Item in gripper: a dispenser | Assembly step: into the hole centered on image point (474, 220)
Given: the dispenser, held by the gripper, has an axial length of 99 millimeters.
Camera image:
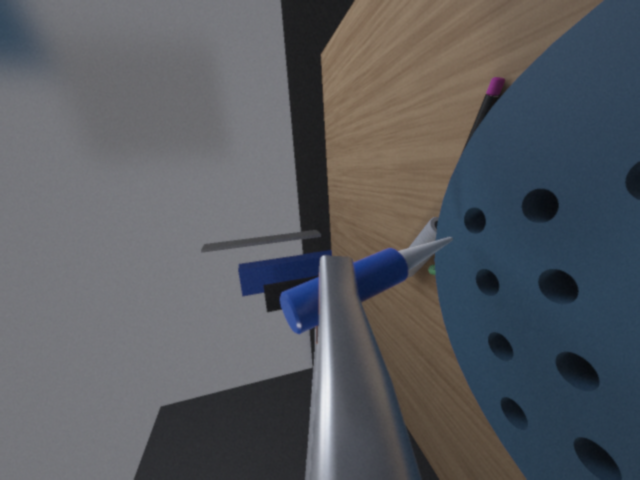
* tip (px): (450, 238)
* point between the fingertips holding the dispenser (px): (332, 288)
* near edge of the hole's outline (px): (485, 218)
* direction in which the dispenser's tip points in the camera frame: [0.85, -0.30, 0.43]
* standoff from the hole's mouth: 9.0 mm
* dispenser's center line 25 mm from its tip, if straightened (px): (411, 245)
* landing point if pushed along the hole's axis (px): (464, 236)
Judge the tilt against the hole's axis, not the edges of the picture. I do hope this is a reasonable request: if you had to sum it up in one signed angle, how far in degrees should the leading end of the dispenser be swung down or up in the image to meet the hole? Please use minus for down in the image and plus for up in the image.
-11°
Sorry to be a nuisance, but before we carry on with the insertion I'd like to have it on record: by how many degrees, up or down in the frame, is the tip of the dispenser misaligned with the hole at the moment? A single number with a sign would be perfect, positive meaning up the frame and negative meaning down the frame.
+11°
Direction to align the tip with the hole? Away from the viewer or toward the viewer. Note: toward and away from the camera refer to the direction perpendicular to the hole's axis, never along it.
toward
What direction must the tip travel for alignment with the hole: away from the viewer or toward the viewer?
toward
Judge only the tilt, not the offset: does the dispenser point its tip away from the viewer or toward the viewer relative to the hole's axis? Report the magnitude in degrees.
12° away
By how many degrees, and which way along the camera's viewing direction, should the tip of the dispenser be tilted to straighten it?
12° toward the camera
